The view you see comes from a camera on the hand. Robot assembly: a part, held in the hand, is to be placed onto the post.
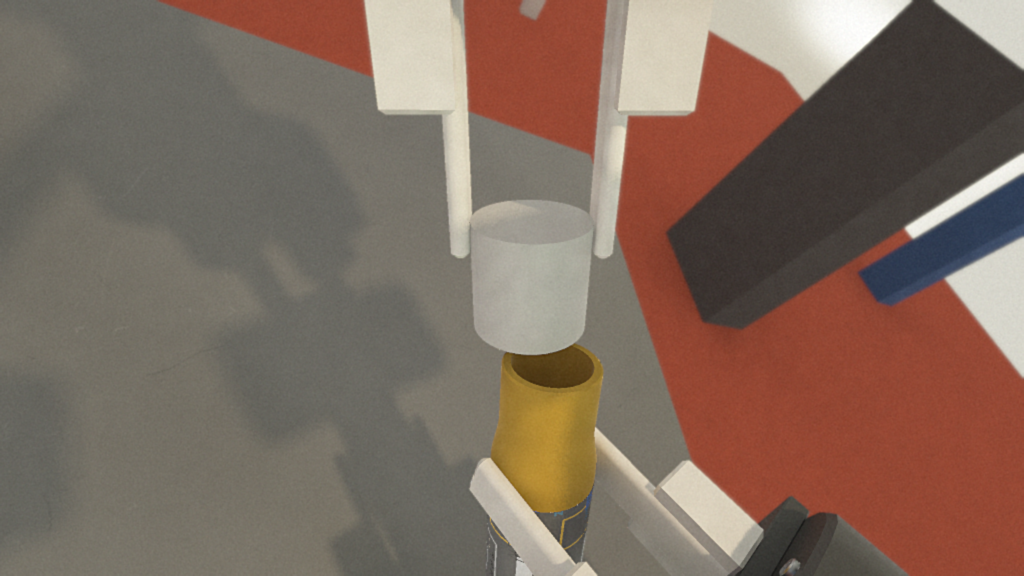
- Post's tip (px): (552, 363)
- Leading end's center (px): (529, 322)
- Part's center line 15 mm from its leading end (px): (530, 270)
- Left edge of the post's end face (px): (503, 358)
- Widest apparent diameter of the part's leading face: 110 px
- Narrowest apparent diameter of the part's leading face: 60 px
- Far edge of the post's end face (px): (553, 338)
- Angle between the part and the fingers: 0 deg
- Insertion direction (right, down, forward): [-0.05, 0.91, 0.41]
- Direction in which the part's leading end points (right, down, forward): [0.00, 0.88, 0.48]
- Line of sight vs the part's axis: 57 deg
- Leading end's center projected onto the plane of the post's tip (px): (528, 339)
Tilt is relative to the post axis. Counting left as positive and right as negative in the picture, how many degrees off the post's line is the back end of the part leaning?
2°
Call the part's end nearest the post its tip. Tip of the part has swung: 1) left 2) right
2
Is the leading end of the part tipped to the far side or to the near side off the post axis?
Far side
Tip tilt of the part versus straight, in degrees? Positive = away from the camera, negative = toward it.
+5°
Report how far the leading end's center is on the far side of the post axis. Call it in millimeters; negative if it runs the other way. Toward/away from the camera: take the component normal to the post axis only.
10.3
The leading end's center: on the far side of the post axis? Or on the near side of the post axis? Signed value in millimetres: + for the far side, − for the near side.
10.3
